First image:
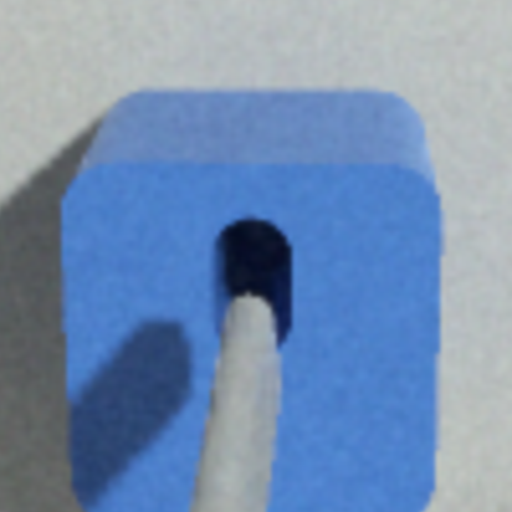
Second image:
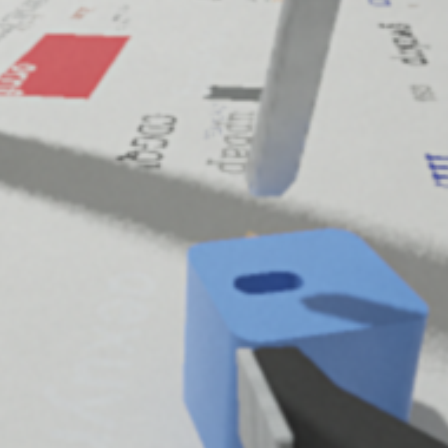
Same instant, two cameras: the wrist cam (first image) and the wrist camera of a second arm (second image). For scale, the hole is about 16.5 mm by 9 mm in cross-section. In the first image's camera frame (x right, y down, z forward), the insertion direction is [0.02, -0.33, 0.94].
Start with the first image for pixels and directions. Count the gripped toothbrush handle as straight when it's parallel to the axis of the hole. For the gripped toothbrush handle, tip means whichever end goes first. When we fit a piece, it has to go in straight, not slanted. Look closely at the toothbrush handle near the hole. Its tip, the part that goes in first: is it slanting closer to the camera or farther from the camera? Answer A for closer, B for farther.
A

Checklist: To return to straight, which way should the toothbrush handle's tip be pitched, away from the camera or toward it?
The tip should be pitched 8° away from the camera.

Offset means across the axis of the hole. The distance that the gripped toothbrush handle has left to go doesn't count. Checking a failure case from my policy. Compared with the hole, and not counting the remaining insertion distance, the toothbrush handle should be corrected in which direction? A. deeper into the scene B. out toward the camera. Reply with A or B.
A

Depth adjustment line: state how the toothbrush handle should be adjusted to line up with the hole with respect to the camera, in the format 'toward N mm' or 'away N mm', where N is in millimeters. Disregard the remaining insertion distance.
away 1.7 mm

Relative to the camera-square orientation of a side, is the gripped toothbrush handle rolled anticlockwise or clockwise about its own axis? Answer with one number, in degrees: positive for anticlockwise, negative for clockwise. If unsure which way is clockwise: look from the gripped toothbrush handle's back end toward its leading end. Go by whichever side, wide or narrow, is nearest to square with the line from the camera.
14

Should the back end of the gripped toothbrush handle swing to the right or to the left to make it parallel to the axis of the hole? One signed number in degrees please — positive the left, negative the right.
-1

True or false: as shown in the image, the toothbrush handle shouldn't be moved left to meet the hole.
False

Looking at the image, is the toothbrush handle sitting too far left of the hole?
No
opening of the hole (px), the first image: (252, 288)
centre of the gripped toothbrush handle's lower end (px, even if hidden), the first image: (255, 333)
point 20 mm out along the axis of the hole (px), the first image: (245, 342)
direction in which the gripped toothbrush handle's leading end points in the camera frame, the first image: [0.05, -0.46, 0.89]
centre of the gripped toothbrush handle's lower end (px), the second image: (266, 194)
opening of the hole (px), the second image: (268, 282)
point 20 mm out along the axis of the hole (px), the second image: (274, 202)
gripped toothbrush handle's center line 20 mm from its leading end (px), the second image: (287, 106)
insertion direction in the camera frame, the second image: [0.00, 0.90, 0.43]
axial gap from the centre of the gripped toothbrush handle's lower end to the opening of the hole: 21.7 mm
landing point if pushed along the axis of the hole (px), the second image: (260, 280)
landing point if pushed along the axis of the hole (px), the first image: (262, 274)
